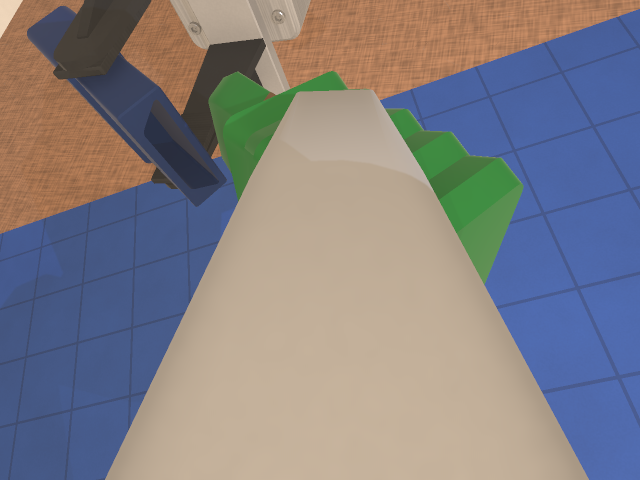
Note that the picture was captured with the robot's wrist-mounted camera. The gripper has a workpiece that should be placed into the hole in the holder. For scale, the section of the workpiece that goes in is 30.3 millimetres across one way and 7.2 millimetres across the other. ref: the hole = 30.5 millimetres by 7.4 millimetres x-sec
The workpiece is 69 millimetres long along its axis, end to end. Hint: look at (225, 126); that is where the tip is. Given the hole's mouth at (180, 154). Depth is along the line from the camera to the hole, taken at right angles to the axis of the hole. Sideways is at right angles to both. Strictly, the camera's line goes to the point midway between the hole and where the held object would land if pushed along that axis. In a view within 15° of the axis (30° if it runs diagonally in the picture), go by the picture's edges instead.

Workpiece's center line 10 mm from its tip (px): (248, 144)
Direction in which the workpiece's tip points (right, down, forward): [-0.65, -0.55, 0.53]
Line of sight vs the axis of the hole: 38.1°
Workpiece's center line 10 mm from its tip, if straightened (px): (248, 144)
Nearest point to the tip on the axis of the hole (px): (187, 160)
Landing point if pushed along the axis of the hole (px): (218, 121)
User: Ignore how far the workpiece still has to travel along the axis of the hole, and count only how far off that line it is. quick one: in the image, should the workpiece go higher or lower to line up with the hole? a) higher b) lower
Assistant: b
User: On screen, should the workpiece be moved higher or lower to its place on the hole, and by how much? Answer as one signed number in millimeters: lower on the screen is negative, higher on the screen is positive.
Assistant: -12.4 mm
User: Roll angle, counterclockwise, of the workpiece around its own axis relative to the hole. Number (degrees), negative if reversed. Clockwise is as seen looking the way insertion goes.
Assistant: -17.6
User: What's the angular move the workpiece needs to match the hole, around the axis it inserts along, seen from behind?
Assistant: 17.6 degrees counterclockwise
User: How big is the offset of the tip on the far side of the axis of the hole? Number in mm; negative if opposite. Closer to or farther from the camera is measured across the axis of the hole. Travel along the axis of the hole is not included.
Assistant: 2.3
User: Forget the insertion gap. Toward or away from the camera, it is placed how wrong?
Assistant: Too far away from the camera
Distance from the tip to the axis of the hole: 12.6 mm
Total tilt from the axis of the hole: 0.0°
